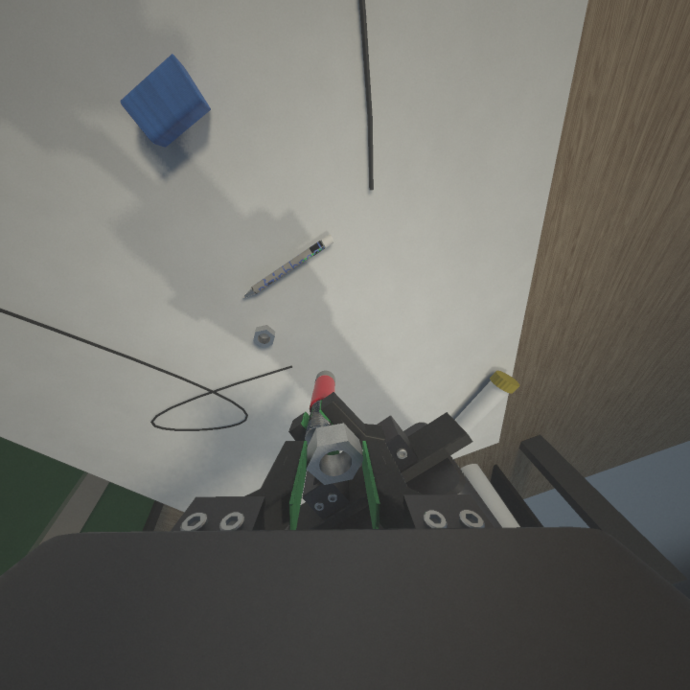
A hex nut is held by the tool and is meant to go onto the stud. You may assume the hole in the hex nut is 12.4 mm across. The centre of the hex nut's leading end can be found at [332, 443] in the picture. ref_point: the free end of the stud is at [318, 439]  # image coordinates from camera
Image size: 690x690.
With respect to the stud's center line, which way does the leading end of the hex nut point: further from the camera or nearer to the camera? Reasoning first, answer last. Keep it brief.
Leading end at [332, 443]
10 mm back along its center line: [335, 463]
If it were straight, that would be at [332, 460]
The difference has a component of 2.5 px further from the camera
At about 2.29 px/mm, that's 2.5 / 2.29 = 1.1 mm
Its back end leans asin(1.1 / 10) = 6° that way, so its leading end points nearer to the camera
So: Nearer
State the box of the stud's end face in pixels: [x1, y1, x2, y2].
[305, 427, 331, 450]
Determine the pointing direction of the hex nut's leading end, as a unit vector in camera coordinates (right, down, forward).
[-0.14, -0.34, 0.93]
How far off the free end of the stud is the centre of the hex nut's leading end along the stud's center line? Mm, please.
3.3 mm
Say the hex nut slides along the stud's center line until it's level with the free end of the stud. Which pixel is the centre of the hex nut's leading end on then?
[332, 438]
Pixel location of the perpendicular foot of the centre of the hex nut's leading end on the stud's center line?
[317, 443]
